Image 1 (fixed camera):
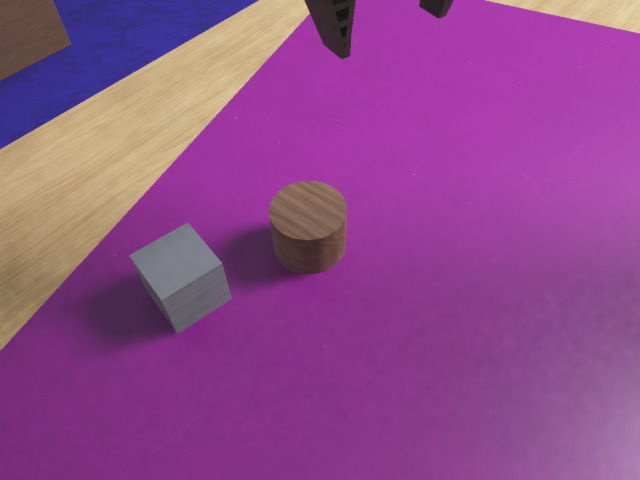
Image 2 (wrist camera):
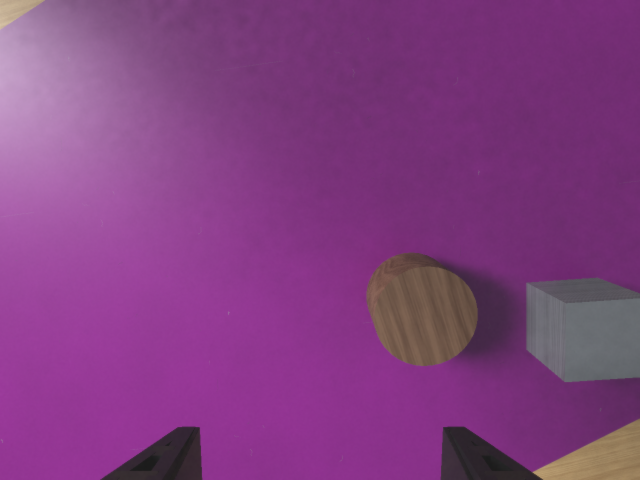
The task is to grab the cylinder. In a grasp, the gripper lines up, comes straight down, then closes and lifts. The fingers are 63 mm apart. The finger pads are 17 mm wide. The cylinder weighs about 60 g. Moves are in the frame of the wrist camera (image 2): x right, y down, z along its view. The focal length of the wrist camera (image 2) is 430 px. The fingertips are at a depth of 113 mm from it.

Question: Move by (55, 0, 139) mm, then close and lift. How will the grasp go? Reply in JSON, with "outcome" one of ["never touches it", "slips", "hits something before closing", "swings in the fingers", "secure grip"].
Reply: {"outcome": "secure grip"}

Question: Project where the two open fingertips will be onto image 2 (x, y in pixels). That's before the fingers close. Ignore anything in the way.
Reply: (360, 337) and (467, 337)

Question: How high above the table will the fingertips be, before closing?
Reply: 22 mm

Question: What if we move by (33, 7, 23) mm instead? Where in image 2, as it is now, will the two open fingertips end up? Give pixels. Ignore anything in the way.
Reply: (325, 442) and (523, 442)

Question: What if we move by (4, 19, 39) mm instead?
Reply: (244, 455) and (422, 455)

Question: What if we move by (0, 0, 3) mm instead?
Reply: (204, 451) and (438, 450)
